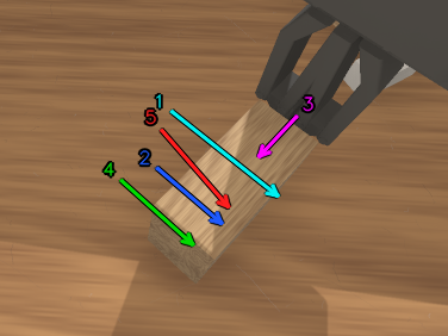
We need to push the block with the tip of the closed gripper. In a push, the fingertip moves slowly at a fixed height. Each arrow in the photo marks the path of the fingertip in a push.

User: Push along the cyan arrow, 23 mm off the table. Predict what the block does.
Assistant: It slides, and turns clockwise by about 55° (seen from above).

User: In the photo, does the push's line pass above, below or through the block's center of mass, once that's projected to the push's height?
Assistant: Above it

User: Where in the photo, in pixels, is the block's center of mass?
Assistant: (226, 194)

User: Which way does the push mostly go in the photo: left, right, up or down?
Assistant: right

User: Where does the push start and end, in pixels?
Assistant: From (172, 111) to (277, 195)
